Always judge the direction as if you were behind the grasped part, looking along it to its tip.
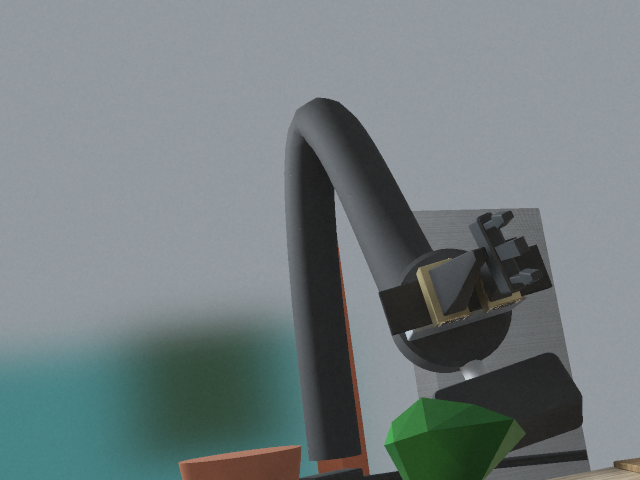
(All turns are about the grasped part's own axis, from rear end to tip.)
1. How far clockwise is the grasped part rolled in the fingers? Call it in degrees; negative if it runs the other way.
+8

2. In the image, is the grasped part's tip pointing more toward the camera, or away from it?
toward

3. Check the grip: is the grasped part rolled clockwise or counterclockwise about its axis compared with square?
clockwise
